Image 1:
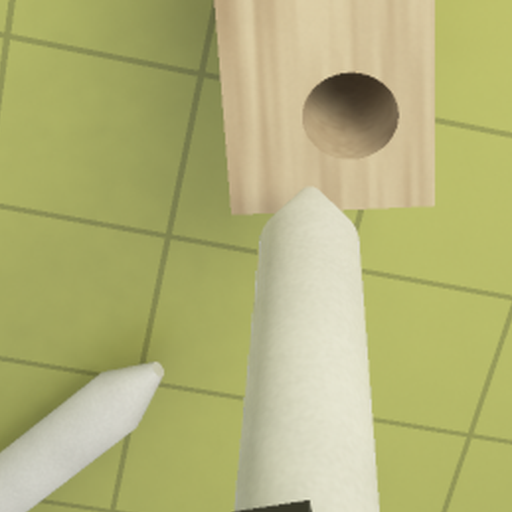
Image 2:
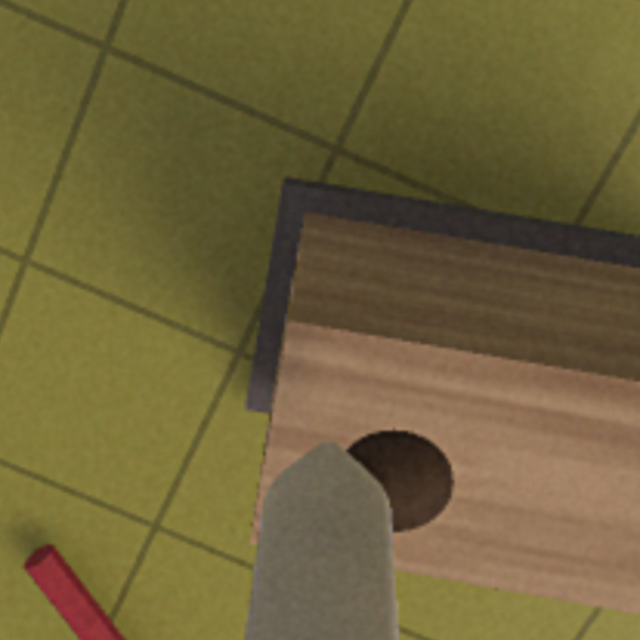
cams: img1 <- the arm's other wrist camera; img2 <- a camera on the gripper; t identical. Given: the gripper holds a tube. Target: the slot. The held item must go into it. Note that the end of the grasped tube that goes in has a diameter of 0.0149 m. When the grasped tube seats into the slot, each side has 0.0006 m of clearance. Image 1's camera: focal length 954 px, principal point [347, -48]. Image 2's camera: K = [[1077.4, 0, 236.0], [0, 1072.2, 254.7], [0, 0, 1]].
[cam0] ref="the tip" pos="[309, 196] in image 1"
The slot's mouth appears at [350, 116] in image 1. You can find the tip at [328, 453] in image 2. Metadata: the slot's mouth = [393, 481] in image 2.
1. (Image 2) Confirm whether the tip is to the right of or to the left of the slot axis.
left
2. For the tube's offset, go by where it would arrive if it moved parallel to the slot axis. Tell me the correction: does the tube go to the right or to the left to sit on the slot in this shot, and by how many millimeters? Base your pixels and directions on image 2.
To the right, 8.5 millimeters
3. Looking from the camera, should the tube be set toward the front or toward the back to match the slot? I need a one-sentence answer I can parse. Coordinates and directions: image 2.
It should be set toward the back.
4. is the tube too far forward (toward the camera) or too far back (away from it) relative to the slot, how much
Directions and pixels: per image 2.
too far forward, 9.0 mm
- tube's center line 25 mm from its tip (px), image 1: [308, 296]
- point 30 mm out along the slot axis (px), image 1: [357, 219]
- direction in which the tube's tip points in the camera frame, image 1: [-0.03, -0.30, 0.95]
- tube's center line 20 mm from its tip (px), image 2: [325, 547]
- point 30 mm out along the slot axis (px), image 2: [402, 629]
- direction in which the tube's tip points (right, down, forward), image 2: [0.10, -0.35, 0.93]
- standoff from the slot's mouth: 7.7 mm
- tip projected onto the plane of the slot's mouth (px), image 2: [329, 423]
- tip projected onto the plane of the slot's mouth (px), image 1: [310, 171]
